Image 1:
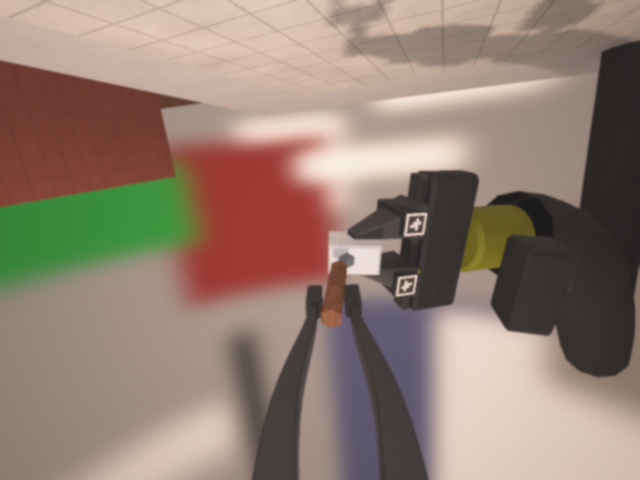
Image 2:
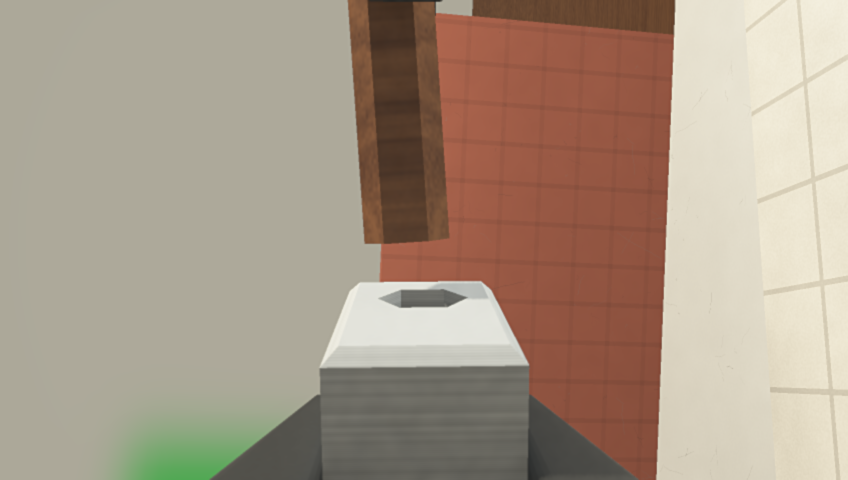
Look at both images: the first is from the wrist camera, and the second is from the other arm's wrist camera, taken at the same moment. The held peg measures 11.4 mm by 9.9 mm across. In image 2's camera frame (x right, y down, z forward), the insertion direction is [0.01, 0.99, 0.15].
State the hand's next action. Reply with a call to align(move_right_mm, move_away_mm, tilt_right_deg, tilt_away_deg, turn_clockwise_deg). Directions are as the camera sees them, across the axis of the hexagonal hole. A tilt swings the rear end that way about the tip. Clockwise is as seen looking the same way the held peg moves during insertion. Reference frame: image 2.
align(2.0, -5.0, 3, -6, 0)
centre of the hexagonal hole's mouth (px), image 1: (346, 260)
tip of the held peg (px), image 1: (339, 267)
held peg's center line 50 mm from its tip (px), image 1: (331, 316)
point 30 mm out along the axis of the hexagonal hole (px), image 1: (349, 282)
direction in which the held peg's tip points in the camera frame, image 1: [0.14, -0.41, 0.90]
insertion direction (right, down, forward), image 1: [0.03, -0.36, 0.93]
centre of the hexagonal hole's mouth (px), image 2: (422, 298)
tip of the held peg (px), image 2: (407, 241)
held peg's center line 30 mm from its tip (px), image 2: (391, 15)
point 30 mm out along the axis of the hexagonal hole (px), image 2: (421, 58)
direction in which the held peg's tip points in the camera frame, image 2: [0.07, 1.00, 0.04]
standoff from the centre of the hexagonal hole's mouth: 0.7 cm
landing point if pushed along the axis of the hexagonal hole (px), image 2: (407, 289)
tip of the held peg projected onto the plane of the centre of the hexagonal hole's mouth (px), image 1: (338, 263)

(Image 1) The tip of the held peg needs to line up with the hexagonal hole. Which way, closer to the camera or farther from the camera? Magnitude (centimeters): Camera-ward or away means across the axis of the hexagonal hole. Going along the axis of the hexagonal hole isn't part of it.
closer, 0.1 cm

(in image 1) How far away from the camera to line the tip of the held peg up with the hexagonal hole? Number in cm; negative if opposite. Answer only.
-0.1
